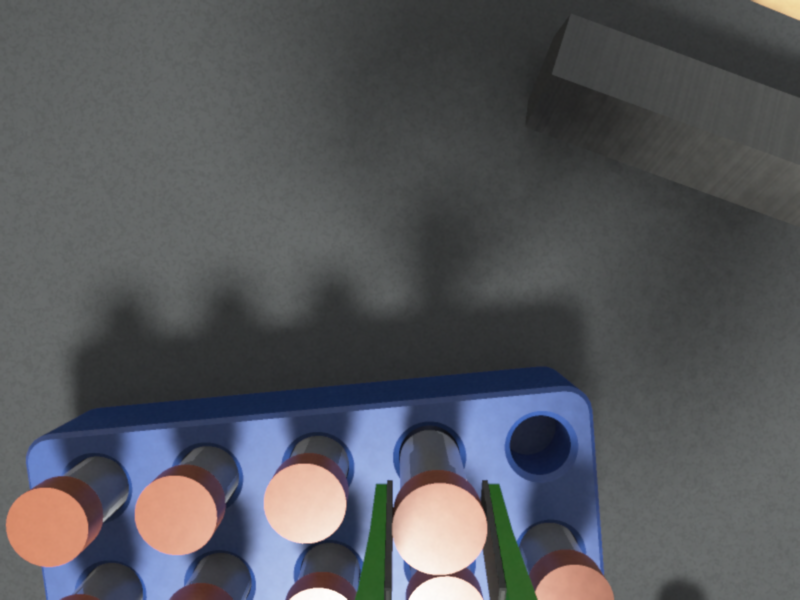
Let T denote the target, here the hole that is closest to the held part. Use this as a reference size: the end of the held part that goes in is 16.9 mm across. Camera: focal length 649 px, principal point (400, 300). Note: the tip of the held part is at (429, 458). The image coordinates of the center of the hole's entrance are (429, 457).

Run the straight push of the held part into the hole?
Yes. It's lined up and straight, so slide it straight in.

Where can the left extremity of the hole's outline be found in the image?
(399, 461)

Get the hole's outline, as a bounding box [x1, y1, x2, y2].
[398, 427, 460, 487]

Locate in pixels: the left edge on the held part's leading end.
(403, 461)

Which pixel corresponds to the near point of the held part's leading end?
(426, 432)

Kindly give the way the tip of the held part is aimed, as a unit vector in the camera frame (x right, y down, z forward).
[0.00, -0.09, 1.00]

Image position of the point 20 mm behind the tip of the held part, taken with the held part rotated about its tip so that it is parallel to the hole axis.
(433, 484)

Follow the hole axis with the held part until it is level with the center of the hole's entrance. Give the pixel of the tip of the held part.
(429, 457)
